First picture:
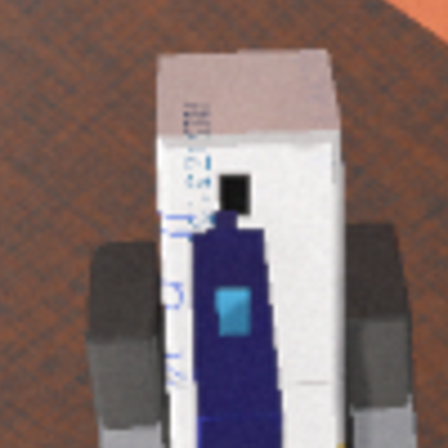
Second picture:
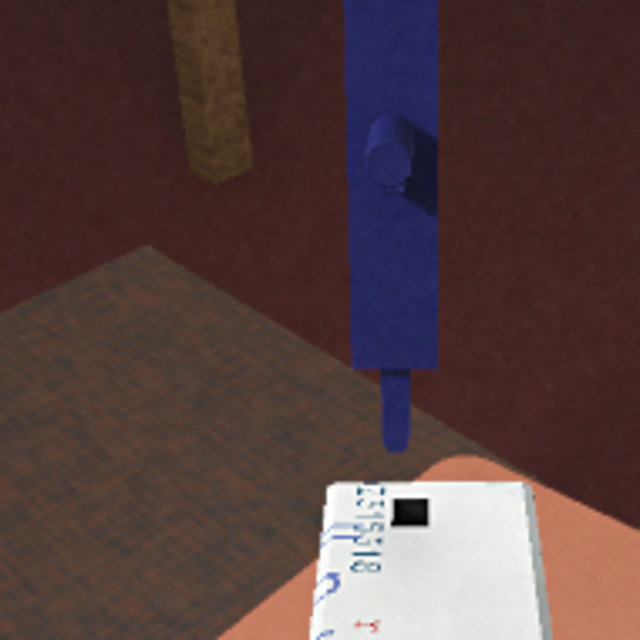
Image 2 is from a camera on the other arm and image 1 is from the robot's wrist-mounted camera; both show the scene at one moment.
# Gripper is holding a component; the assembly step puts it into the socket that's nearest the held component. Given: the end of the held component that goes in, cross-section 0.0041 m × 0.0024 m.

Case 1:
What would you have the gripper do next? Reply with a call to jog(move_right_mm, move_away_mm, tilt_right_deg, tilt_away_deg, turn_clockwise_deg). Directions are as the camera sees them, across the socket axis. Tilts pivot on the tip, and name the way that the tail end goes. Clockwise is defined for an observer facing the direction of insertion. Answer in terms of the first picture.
jog(1.1, 0.2, -1, 0, -1)
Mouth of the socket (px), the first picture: (234, 194)
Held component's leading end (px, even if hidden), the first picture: (224, 221)
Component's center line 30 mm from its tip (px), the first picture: (234, 374)
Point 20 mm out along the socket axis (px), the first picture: (239, 288)
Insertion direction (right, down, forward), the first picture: [-0.02, -0.43, 0.90]
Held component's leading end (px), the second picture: (396, 447)
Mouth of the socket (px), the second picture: (410, 512)
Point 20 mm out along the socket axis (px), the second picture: (407, 299)
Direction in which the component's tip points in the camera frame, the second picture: [0.02, 0.94, 0.34]
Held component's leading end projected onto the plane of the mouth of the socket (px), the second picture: (398, 511)
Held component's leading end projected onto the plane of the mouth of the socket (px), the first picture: (223, 193)
